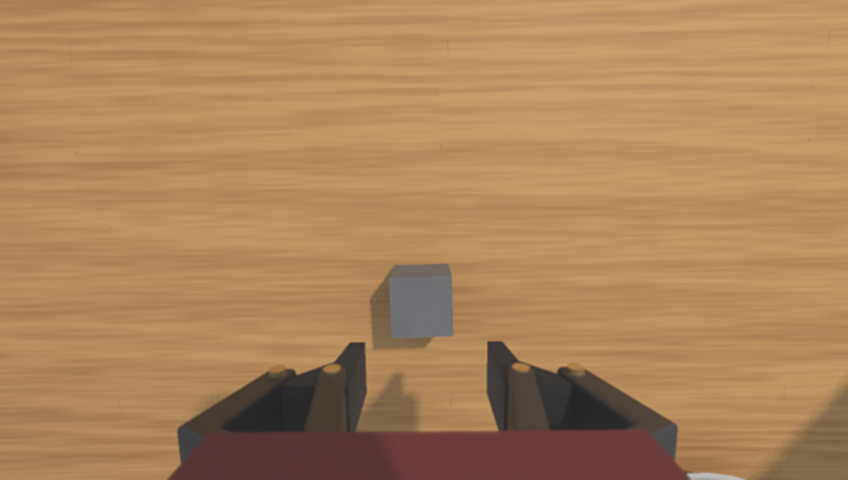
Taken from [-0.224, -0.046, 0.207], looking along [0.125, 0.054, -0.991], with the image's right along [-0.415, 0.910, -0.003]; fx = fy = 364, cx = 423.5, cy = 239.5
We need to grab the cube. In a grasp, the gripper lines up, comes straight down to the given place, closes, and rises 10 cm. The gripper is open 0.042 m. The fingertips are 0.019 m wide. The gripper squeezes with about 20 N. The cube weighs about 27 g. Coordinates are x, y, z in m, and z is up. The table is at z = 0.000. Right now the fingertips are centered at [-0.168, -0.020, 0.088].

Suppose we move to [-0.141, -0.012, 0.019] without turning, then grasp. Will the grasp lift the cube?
No
